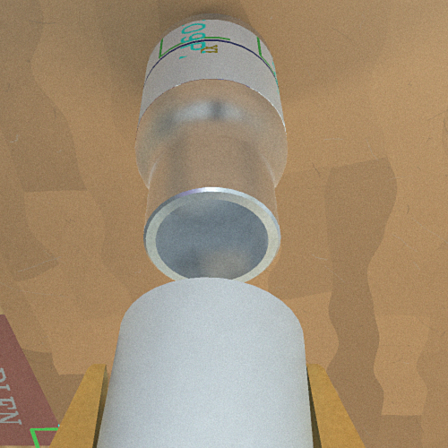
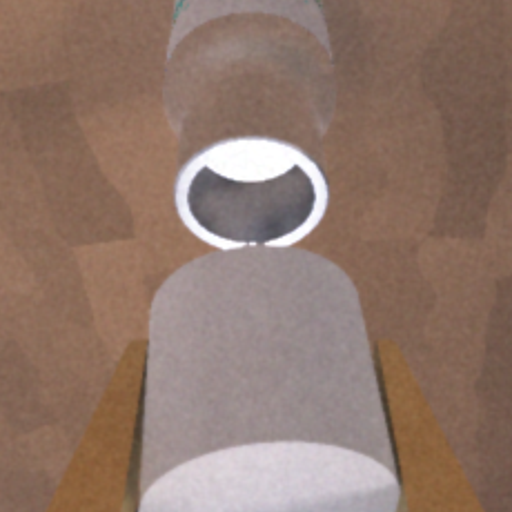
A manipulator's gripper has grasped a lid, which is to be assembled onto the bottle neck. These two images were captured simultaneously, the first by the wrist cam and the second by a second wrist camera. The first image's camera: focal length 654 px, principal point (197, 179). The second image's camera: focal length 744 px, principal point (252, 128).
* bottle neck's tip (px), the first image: (211, 242)
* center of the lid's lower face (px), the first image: (211, 340)
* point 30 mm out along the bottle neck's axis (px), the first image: (213, 376)
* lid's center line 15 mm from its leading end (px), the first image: (206, 424)
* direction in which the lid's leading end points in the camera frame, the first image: [0.06, -0.60, 0.80]
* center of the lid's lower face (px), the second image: (255, 314)
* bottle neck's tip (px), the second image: (251, 199)
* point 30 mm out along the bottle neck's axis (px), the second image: (254, 352)
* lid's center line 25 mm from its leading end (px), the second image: (268, 489)
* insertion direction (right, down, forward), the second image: [-0.01, -0.61, 0.79]
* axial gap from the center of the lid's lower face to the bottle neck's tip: 23.4 mm
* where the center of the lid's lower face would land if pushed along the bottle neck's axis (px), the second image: (253, 201)
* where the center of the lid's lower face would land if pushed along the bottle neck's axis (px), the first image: (210, 241)
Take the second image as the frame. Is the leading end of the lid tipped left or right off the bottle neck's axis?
left
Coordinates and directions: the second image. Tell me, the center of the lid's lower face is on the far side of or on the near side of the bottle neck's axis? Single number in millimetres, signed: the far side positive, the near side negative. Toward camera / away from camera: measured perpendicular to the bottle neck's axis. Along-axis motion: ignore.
0.4
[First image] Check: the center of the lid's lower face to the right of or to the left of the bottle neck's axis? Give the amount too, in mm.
left, 0.2 mm
